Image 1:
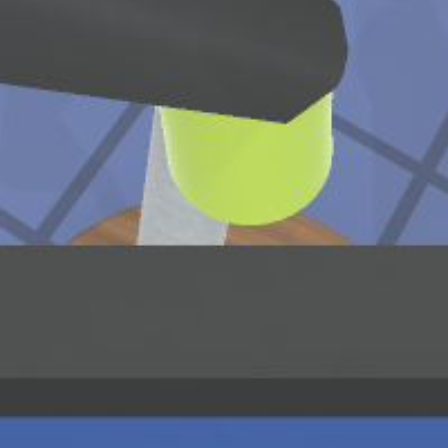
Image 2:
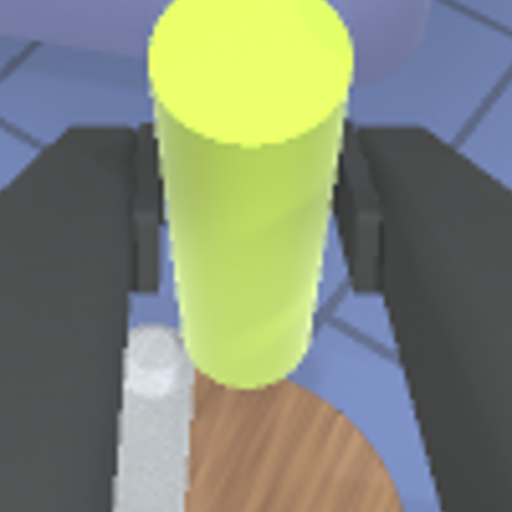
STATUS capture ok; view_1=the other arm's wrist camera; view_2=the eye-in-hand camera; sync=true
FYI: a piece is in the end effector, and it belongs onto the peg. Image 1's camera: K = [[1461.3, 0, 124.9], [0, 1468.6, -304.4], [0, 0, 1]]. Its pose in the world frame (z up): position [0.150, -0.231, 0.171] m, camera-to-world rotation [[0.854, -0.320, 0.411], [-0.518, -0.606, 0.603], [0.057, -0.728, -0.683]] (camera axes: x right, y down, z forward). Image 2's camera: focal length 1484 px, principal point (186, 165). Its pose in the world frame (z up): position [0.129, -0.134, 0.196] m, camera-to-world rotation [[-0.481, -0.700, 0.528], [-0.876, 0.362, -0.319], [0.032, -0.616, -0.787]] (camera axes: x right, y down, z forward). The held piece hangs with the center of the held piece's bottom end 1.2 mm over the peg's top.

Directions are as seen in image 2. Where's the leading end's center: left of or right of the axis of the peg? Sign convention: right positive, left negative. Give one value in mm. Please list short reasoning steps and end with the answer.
Leading end at (246, 328), peg at (153, 350)
Gap along the axis ≈ 1.2 mm
Pushed straight on, it lands at (245, 334)
Its miss has a component of 90.6 px right
Scale that way ≈ 9.22 px/mm
Offset = 90.6 / 9.22 = 9.8 mm
So: +9.8

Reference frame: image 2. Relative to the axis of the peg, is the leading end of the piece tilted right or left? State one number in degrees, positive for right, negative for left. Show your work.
Leading end at (246, 328)
50 mm back along its center line: (249, 82)
If it were straight, that would be at (285, 5)
The difference has a component of 31.2 px left
At about 12.45 px/mm, that's 31.2 / 12.45 = 2.5 mm
Its rear end leans asin(2.5 / 50) = 3° that way, so its leading end points right
So: +3

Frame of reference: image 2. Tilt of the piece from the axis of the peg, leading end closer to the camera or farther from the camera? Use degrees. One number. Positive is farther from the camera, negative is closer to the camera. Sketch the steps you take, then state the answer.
Leading end at (246, 328)
50 mm back along its center line: (249, 82)
If it were straight, that would be at (285, 5)
The difference has a component of 73.5 px closer to the camera
At about 9.13 px/mm, that's 73.5 / 9.13 = 8.1 mm
Its rear end leans asin(8.1 / 50) = 9° that way, so its leading end points farther from the camera
So: +9

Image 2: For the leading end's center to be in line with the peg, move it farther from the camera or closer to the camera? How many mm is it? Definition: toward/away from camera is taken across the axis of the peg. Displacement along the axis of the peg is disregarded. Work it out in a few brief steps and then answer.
Image 2: leading end at (246, 328), peg at (153, 350)
Image 1: leading end at (249, 151), peg at (212, 57)
Let g be the gap along the axis, d the offset away from image 2's camera, and s the offset to the right in image 2
s ≈ 9.8 mm
In image 2 it looks 2.6 mm out along the axis: 0.51 g + 0.86 d - 0.05 s = 2.6
In image 1 it looks 4.5 mm across the axis (right is positive): 0.99 d + 0.16 s = 4.5
Solving: g = 1.1 mm, d = 3.0 mm
So: 3.0 mm closer
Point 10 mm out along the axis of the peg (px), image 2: (154, 300)
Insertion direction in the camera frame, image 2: [-0.03, 0.62, 0.79]
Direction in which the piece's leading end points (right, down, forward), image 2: [0.03, 0.48, 0.87]
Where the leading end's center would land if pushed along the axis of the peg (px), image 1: (247, 158)
